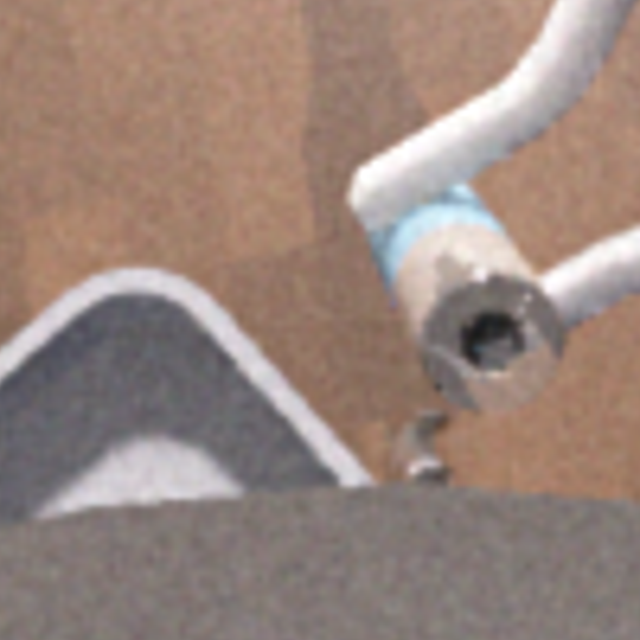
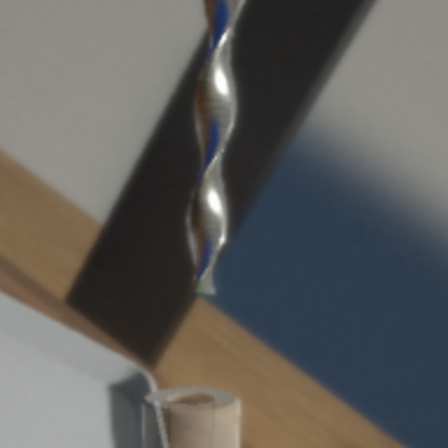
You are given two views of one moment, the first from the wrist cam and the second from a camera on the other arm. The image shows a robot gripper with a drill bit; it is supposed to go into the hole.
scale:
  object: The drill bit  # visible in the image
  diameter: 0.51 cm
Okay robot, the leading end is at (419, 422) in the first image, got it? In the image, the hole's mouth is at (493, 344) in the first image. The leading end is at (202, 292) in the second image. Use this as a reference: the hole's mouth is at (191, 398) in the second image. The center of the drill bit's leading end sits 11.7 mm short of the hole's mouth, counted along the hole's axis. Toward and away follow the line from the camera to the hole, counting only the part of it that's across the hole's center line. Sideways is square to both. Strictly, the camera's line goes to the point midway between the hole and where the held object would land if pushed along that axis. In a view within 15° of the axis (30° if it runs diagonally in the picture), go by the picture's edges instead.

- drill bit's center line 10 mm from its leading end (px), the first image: (419, 461)
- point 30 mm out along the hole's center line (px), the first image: (557, 452)
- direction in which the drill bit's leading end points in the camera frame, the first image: [-0.04, -0.38, 0.93]
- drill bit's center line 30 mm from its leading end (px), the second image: (221, 26)
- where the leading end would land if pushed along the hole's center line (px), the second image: (200, 383)
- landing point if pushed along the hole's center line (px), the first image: (402, 382)
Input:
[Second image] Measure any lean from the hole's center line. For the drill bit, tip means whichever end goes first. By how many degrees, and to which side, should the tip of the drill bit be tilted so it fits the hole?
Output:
3.6° to the right
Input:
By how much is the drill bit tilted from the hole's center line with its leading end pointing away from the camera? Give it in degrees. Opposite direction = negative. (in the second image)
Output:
-6.1
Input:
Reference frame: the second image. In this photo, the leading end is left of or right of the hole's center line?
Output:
right
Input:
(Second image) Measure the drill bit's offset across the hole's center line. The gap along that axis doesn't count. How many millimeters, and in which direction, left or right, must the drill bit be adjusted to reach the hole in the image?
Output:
1.2 mm, left
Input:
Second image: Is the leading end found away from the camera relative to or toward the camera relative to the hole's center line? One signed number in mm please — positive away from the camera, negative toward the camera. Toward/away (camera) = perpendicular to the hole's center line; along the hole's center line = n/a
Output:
8.0
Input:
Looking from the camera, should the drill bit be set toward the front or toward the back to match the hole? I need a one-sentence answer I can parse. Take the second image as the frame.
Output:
It should be set toward the front.
